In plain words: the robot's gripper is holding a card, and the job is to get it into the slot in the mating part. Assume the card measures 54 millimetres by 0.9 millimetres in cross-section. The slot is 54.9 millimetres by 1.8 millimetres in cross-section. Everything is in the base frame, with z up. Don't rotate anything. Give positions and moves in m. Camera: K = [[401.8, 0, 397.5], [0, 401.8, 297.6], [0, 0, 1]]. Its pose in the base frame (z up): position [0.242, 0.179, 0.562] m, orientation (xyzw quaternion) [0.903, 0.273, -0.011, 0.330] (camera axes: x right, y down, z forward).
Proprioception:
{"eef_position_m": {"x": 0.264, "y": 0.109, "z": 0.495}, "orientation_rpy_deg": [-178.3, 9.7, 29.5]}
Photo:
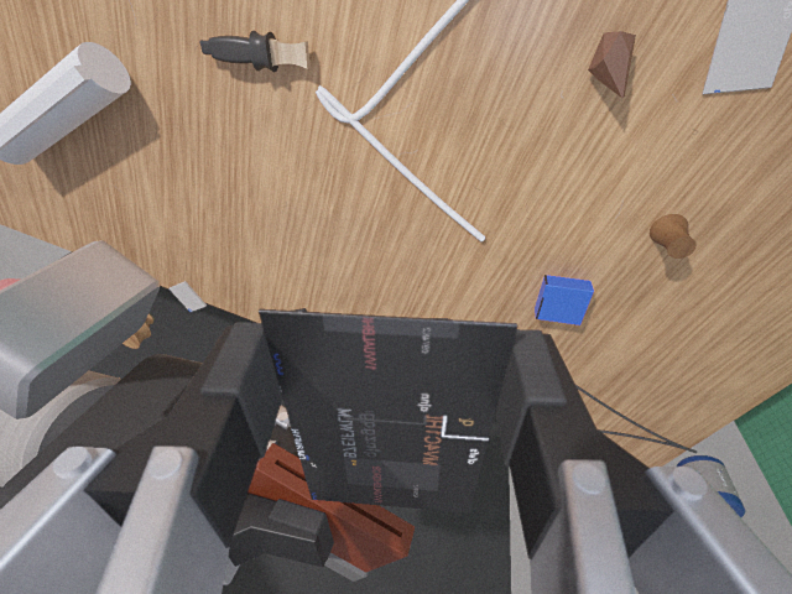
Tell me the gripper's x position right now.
0.264
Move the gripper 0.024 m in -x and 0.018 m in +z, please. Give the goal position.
{"x": 0.240, "y": 0.109, "z": 0.513}
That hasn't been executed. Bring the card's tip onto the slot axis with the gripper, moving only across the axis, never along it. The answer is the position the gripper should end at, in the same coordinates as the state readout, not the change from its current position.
{"x": 0.252, "y": 0.109, "z": 0.493}
